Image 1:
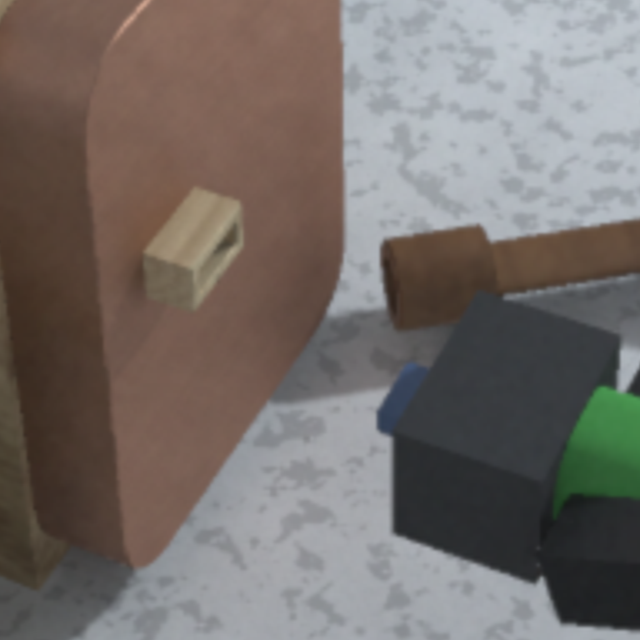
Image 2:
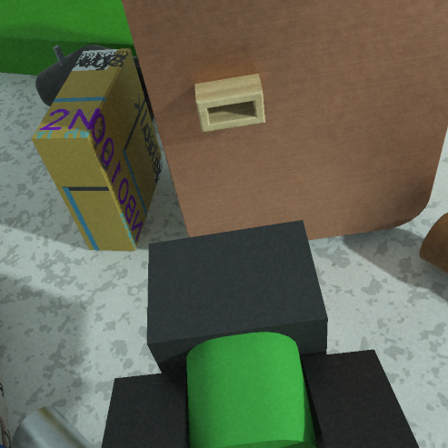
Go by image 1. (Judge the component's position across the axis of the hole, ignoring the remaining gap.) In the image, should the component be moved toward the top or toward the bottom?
Top
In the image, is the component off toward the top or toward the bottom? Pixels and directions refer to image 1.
Bottom
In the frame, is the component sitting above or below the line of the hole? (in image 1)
Below
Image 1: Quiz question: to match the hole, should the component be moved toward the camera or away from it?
Toward it
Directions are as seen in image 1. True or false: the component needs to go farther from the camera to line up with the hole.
False
